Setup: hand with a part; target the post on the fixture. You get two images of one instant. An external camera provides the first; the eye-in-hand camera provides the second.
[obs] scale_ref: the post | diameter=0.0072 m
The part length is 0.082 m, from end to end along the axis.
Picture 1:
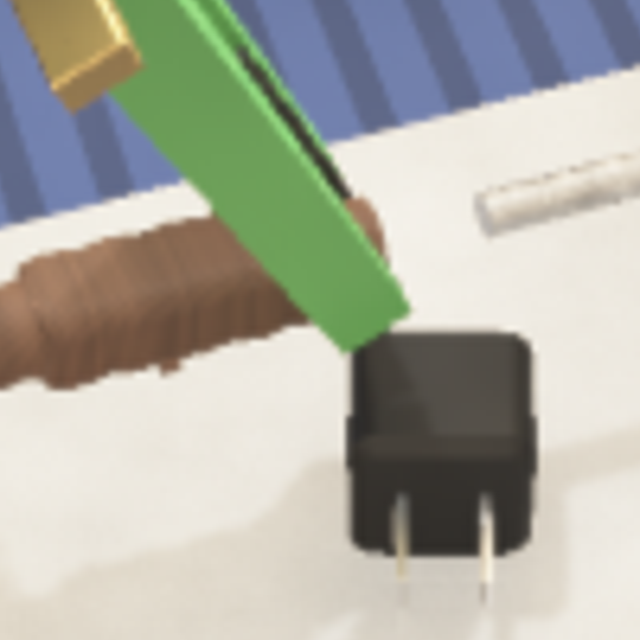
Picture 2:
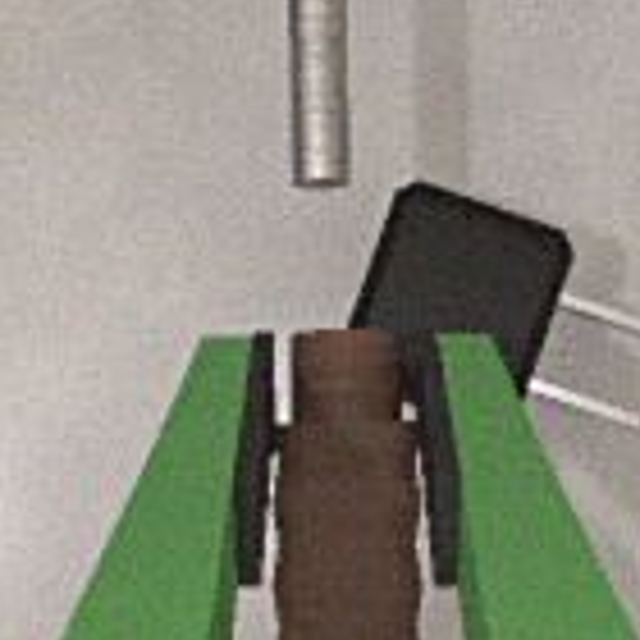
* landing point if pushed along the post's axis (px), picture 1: [491, 206]
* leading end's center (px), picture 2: [345, 334]
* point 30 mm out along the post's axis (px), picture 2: [325, 429]
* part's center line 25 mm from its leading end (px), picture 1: [214, 280]
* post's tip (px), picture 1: [483, 215]
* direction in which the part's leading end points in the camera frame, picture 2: [-0.01, -1.00, 0.07]
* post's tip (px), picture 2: [320, 184]
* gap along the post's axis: 19 mm
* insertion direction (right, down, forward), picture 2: [-0.02, -1.00, 0.07]
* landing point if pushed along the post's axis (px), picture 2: [342, 177]
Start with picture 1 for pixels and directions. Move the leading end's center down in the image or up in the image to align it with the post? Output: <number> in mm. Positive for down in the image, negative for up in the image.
1
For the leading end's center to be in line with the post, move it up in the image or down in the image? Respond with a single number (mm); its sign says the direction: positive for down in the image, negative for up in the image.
1
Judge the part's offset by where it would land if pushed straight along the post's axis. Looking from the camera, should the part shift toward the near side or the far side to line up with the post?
Far side
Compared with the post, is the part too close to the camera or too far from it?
Too close
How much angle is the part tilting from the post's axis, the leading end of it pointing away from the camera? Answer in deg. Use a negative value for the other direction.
0
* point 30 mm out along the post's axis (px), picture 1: [296, 266]
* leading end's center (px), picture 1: [373, 238]
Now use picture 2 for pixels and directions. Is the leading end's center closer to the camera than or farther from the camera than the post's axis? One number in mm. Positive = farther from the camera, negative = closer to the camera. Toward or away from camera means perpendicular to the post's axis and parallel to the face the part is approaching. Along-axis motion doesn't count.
-5
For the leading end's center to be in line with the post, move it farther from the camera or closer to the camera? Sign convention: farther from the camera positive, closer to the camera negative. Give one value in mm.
5
